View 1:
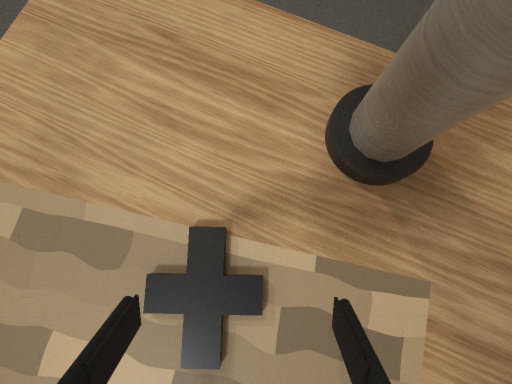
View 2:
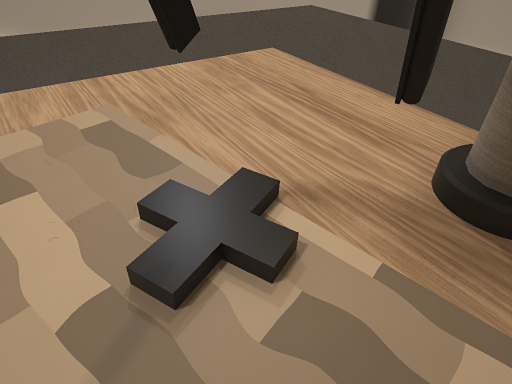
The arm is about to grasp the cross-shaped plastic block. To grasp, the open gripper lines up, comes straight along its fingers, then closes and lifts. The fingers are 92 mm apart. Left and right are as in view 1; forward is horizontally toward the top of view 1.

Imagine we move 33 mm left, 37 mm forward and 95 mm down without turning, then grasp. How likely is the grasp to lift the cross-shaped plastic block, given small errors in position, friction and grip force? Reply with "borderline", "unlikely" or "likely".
likely
